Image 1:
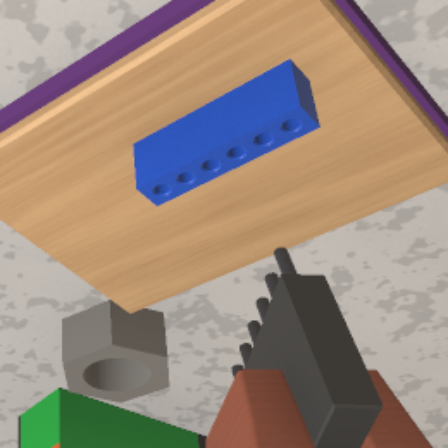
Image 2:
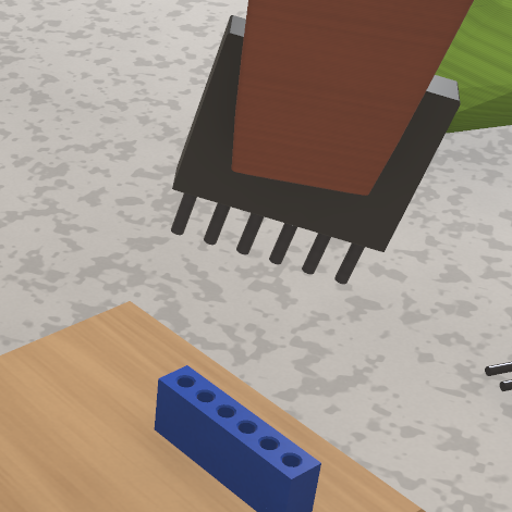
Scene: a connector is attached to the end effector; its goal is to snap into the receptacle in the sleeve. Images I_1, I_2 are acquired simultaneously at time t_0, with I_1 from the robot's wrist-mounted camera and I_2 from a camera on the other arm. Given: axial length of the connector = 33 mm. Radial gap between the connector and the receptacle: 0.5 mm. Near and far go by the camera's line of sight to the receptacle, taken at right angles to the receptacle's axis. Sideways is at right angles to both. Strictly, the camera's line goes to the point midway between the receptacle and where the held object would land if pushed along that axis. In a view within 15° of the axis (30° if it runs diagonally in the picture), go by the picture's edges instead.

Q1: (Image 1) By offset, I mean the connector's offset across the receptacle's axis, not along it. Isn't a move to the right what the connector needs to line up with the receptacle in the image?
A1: No

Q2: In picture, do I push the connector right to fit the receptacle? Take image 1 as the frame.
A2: No

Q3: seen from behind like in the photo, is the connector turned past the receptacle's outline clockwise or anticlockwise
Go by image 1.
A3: anticlockwise

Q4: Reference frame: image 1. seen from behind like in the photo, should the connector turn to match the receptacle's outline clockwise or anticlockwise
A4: clockwise

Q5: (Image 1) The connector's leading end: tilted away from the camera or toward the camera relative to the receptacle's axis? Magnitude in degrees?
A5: Away, 11 deg

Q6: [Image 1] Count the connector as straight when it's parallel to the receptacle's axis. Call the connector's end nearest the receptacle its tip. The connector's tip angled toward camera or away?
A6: away

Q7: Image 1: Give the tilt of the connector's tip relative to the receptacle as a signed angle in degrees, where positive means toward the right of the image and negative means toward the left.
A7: -7°

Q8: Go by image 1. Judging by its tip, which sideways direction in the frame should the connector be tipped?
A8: Right
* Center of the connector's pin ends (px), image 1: x=257, y=313
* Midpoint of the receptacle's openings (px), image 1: x=223, y=159
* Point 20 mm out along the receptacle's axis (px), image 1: x=237, y=248
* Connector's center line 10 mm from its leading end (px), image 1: x=274, y=358
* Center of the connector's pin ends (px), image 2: x=259, y=255
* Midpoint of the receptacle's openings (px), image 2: x=236, y=419
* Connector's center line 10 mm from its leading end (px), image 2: x=282, y=201
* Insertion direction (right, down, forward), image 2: [0.01, 0.79, 0.62]
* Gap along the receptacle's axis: 32.9 mm
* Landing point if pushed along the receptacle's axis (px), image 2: x=236, y=425
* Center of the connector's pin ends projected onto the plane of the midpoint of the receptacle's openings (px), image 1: x=233, y=159
